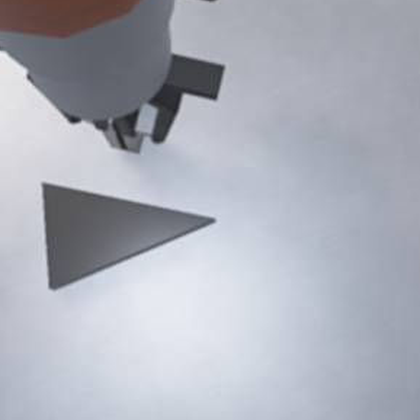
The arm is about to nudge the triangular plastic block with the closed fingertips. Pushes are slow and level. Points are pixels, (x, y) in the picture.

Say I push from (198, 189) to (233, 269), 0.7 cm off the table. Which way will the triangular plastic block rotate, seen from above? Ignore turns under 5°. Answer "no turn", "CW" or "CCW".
CW
